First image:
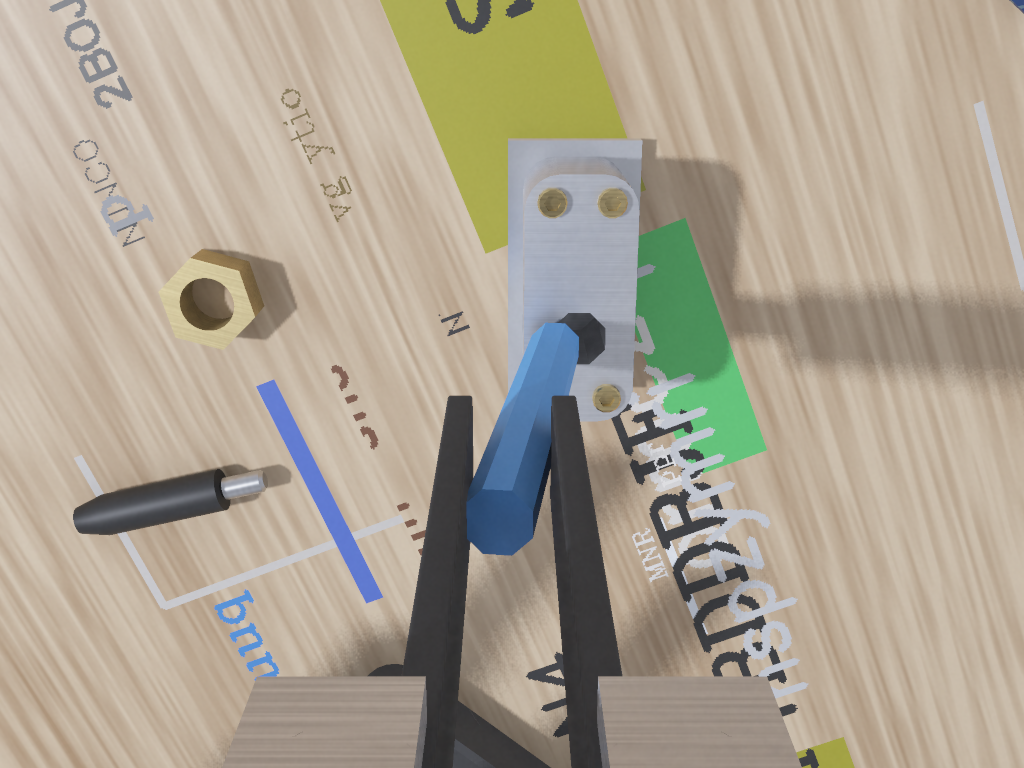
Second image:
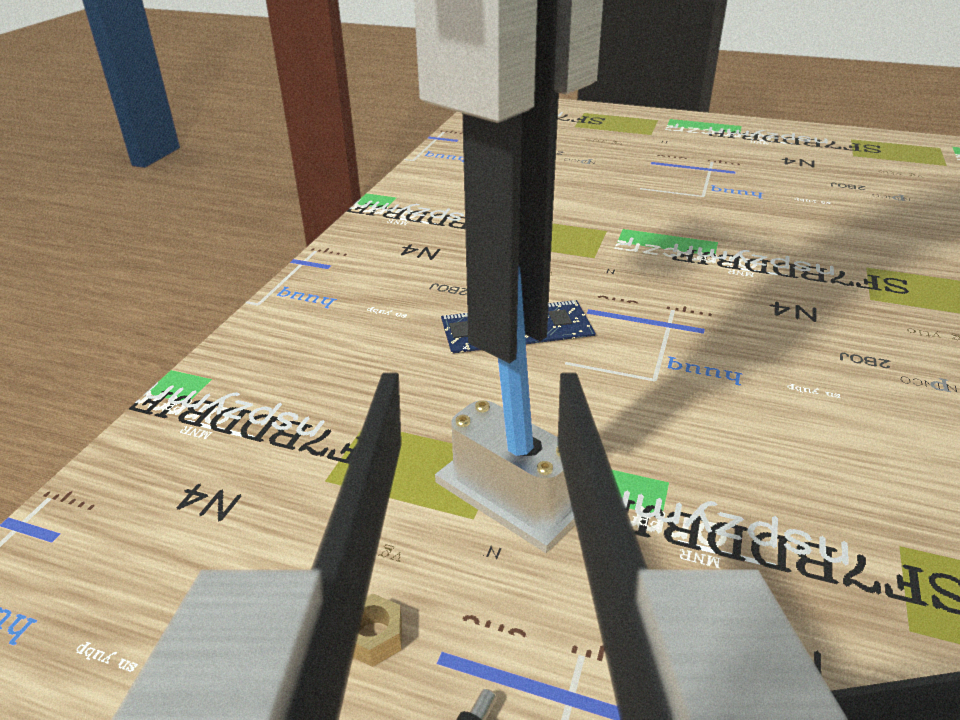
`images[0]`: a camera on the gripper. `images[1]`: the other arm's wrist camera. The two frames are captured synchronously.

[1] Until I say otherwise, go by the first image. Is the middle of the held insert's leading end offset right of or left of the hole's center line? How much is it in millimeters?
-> 5.0 mm left
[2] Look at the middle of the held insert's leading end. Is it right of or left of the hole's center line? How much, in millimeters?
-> 5.0 mm left
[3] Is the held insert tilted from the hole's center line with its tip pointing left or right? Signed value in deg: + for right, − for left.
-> 8
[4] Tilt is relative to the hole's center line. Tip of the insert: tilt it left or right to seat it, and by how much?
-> Left by 8°
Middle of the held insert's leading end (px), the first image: (555, 345)
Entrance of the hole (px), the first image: (578, 339)
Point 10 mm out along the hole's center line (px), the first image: (581, 353)
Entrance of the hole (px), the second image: (527, 445)
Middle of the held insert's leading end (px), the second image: (520, 445)
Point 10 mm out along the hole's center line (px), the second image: (528, 426)
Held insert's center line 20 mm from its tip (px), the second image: (516, 408)
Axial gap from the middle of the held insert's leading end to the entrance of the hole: 4.0 mm
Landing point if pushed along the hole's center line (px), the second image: (519, 453)
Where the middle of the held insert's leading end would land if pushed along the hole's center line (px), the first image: (554, 340)
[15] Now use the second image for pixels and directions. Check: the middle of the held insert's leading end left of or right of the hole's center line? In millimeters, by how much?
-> 2.8 mm left
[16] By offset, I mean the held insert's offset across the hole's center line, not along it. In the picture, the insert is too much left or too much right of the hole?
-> Too much left
